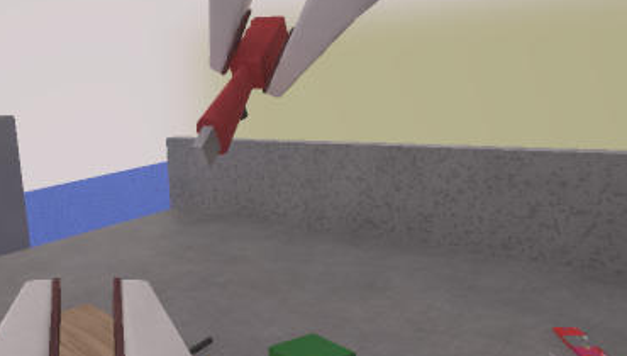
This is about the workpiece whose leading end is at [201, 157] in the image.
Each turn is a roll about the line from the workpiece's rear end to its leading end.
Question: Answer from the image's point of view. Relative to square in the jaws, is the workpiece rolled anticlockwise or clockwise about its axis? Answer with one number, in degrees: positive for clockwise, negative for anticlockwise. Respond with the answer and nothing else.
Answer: -28
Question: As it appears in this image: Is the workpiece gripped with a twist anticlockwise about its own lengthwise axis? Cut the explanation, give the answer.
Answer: yes
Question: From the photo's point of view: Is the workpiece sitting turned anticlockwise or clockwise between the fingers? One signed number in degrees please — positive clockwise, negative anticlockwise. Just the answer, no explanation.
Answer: -28
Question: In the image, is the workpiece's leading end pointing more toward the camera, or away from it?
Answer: toward
